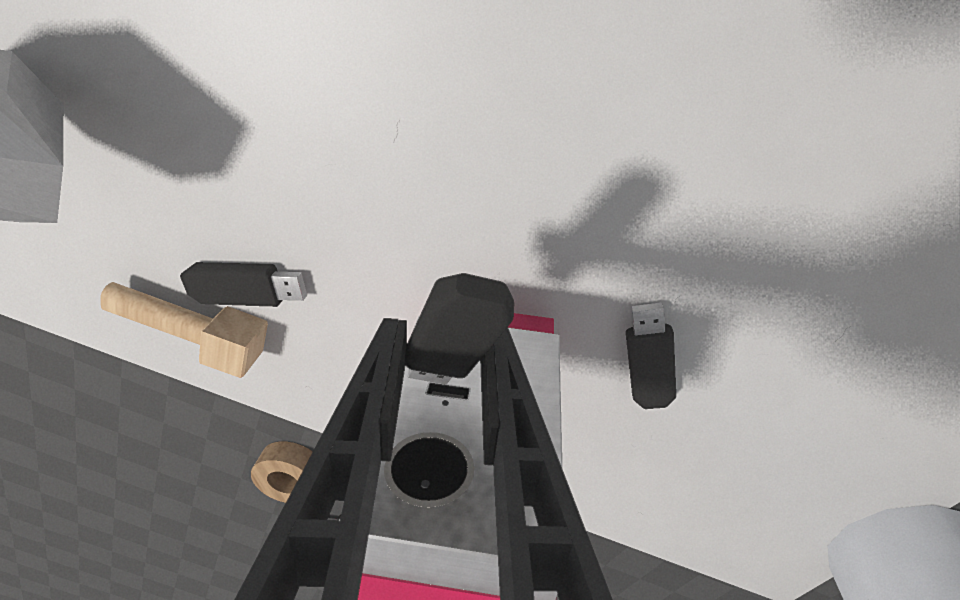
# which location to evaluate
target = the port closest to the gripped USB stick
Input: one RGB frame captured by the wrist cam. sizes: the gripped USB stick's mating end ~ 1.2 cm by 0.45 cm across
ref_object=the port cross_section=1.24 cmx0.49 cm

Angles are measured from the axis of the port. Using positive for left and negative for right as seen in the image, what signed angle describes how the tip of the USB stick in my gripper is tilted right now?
12°
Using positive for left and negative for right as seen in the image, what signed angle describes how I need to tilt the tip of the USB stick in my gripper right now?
-12°
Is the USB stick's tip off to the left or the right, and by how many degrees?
The left, 12°
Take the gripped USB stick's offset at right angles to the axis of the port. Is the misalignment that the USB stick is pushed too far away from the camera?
Yes
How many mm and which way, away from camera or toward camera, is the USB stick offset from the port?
2.3 mm away from the camera.
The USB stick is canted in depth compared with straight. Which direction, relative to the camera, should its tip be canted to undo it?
Toward the camera
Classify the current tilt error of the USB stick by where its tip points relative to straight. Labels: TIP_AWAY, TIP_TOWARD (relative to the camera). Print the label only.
TIP_AWAY
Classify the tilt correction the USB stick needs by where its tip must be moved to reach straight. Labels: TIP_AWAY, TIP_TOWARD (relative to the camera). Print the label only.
TIP_TOWARD
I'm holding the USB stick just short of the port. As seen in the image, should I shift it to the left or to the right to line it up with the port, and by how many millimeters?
To the right, 6.2 mm
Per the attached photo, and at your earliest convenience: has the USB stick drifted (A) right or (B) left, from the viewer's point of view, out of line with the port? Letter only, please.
B
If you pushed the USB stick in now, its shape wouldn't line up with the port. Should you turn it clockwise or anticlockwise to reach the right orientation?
Turn it clockwise.
